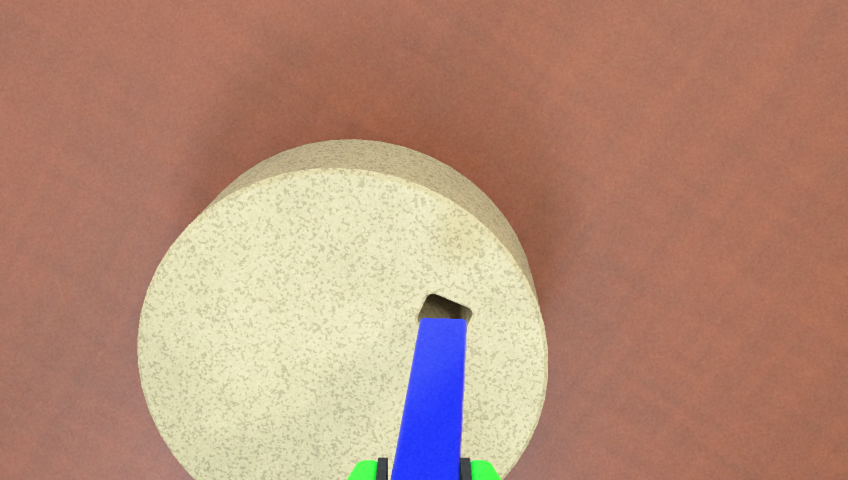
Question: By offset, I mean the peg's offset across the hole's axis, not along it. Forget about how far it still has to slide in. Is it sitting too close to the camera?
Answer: Yes

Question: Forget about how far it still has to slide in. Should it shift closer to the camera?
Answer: No

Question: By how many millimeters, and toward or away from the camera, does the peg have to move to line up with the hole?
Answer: 3 mm away from the camera.

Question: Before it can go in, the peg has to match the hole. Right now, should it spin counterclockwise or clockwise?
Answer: clockwise

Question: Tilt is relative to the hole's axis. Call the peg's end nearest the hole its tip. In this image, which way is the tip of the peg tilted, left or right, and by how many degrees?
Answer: Right, 2 degrees
